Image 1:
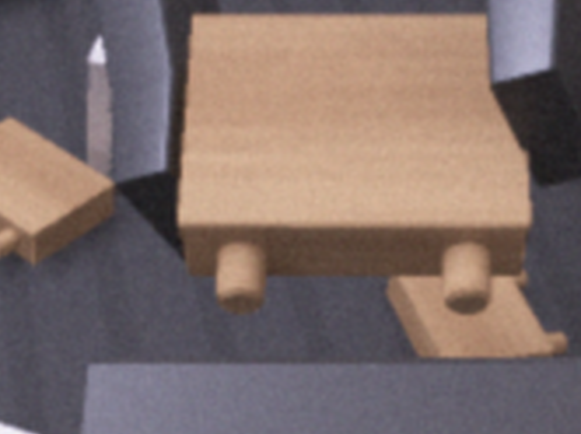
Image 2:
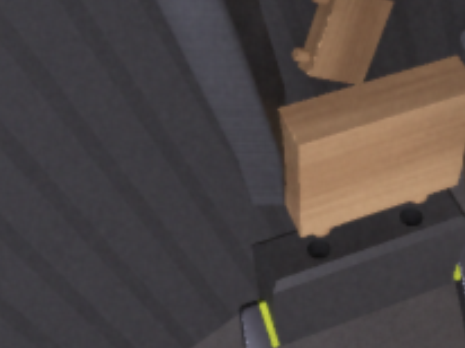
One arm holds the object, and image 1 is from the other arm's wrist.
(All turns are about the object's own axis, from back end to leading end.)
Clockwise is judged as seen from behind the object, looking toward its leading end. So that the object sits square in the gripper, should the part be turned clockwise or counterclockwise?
clockwise
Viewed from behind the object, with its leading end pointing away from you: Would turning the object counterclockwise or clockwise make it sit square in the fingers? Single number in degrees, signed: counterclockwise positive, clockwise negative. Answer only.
-22
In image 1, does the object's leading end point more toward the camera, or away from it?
toward
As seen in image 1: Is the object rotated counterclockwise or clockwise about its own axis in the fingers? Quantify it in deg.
22° clockwise
